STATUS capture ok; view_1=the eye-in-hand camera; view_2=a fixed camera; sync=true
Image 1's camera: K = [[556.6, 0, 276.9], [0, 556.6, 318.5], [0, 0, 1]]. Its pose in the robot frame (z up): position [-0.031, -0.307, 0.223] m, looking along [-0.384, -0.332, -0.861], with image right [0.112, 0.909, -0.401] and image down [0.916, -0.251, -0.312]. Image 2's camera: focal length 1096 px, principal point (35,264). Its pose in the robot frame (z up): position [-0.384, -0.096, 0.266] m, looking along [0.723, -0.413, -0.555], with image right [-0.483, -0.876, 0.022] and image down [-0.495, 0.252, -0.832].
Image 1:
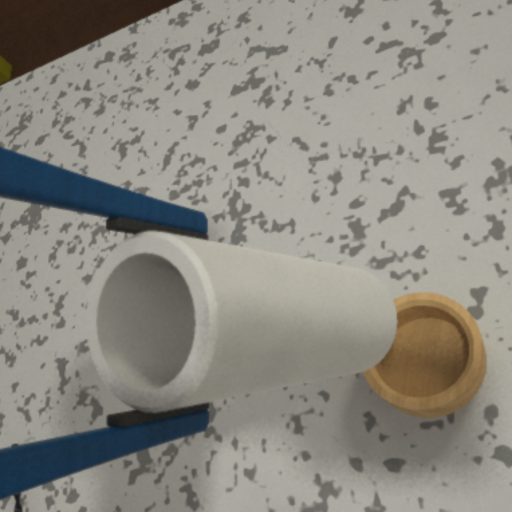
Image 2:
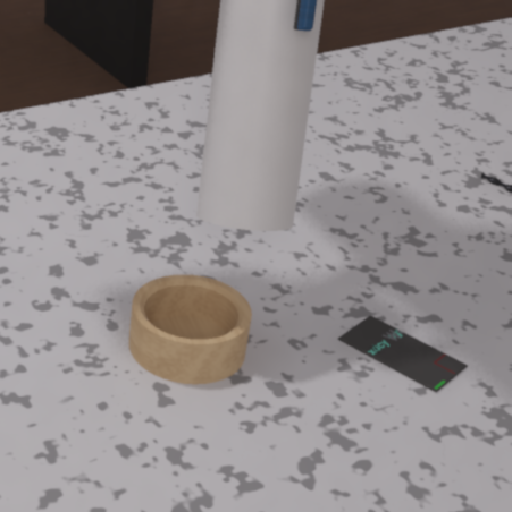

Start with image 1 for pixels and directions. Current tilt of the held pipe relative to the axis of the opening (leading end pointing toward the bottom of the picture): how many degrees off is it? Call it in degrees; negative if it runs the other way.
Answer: -17
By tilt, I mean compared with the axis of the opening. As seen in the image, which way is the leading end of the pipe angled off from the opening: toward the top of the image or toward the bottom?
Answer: top
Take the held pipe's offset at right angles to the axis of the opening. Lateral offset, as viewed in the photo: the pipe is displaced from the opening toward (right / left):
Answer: Left
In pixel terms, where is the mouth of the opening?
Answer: (418,349)
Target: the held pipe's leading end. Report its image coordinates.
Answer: (346,320)
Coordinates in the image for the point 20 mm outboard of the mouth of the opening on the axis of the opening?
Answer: (408,334)
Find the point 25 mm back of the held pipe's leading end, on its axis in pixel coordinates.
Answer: (311,320)
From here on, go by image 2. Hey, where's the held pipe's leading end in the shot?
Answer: (244,220)
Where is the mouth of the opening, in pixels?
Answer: (191,307)
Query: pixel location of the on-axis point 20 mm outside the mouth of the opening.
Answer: (196,267)
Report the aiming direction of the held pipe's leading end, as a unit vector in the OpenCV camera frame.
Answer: [-0.08, 0.97, 0.25]
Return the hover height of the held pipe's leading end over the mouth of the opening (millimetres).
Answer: 39.4
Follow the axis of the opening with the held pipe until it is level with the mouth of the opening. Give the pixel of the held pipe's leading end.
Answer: (232,301)
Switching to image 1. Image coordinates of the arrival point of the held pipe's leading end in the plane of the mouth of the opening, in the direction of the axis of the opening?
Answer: (374,350)
